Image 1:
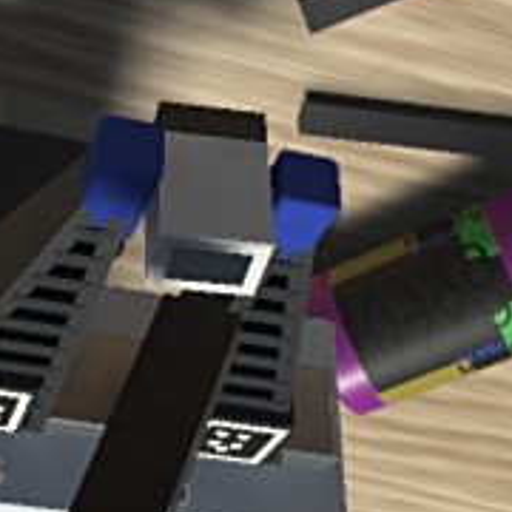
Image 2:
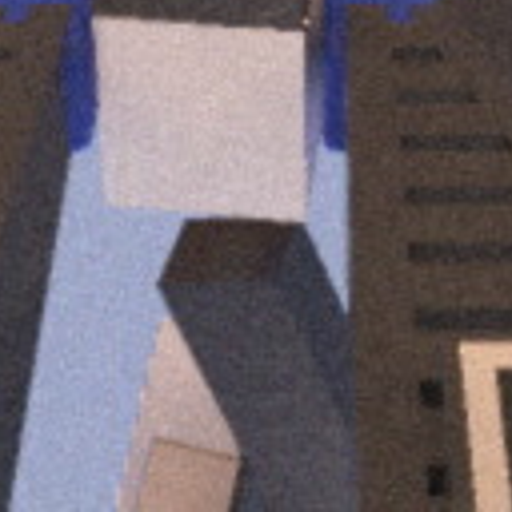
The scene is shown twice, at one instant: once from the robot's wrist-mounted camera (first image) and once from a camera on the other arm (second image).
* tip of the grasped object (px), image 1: (201, 319)
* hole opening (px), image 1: (208, 267)
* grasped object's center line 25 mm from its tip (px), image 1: (137, 476)
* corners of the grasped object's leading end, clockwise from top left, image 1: (164, 291), (242, 314), (238, 345), (162, 323)
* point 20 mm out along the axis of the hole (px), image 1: (211, 396)
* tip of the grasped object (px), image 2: (228, 248)
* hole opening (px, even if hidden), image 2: (219, 162)
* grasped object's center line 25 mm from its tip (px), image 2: (333, 464)
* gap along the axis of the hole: 8 mm
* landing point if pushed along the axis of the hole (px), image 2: (225, 176)
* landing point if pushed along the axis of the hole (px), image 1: (200, 272)

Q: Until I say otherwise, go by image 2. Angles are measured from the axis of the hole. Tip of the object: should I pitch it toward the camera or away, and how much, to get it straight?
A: Toward, 4°

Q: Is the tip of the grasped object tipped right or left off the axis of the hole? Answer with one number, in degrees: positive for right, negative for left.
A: -19

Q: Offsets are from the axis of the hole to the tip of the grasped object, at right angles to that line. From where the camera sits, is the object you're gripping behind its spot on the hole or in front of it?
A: In front

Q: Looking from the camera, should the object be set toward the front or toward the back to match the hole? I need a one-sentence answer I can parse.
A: It should be set toward the back.

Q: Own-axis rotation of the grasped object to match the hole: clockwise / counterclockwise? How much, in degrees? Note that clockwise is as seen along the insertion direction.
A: clockwise, 9°
